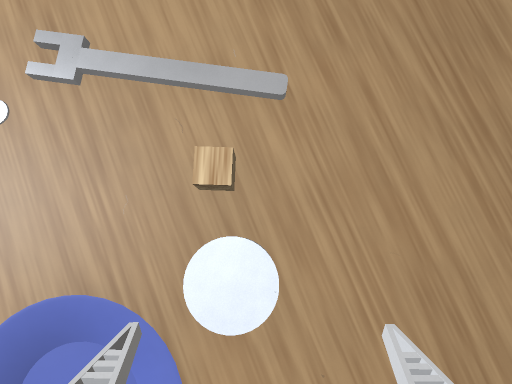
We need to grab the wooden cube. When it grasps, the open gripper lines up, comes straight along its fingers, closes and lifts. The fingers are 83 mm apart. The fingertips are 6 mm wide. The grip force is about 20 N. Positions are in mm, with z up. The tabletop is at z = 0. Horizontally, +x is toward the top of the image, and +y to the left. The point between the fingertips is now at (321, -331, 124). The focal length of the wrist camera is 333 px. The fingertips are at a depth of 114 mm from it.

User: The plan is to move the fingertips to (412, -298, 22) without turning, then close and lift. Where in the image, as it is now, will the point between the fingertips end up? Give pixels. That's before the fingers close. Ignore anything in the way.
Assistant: (212, 151)

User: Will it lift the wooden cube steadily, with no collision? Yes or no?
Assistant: Yes

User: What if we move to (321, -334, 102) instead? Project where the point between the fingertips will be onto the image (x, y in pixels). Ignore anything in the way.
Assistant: (267, 314)

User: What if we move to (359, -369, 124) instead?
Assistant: (369, 219)

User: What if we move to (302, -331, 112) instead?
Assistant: (261, 375)

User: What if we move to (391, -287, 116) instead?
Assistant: (149, 140)
